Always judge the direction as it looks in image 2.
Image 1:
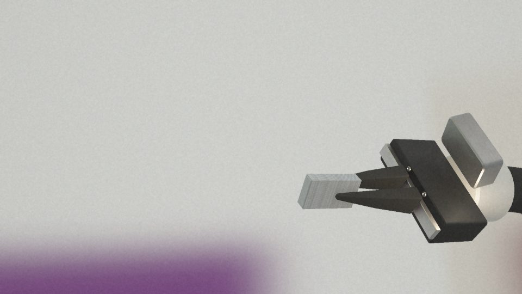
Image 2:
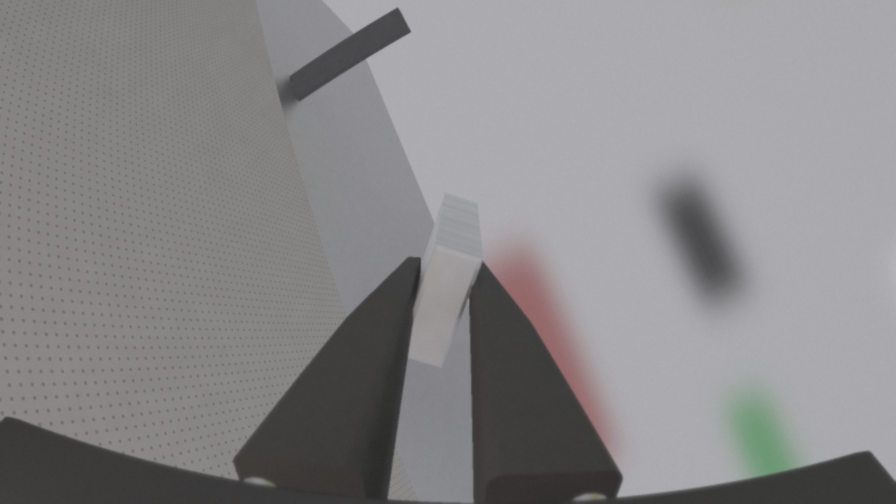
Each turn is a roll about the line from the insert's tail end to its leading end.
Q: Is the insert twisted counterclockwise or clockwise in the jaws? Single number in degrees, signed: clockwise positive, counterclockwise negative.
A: 16
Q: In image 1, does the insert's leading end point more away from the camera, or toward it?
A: toward
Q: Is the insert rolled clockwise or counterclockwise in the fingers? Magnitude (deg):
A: 16 deg clockwise
